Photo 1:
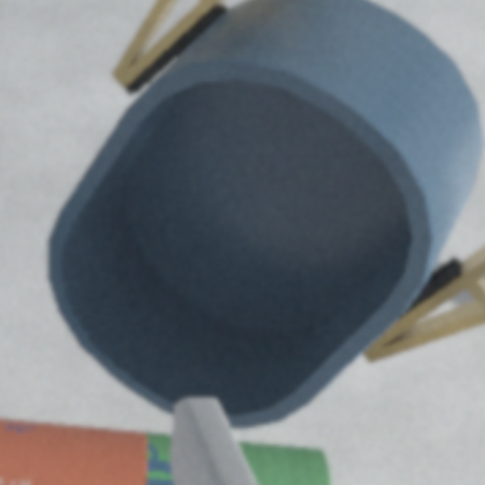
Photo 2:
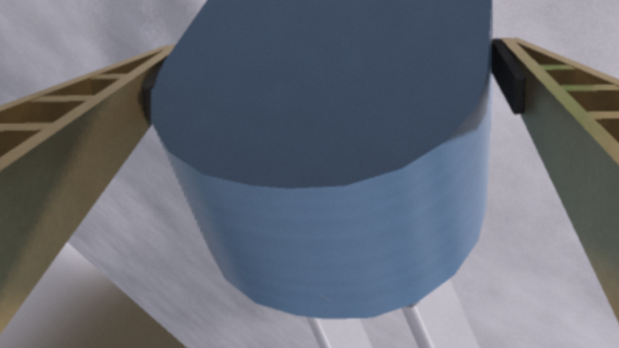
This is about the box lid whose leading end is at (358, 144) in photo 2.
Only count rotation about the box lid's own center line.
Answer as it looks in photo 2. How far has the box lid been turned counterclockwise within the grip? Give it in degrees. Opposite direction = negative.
-11

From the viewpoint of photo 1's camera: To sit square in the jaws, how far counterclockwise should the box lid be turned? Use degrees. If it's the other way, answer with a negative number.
-11

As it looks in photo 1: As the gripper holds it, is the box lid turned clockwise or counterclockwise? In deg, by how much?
counterclockwise, 11°
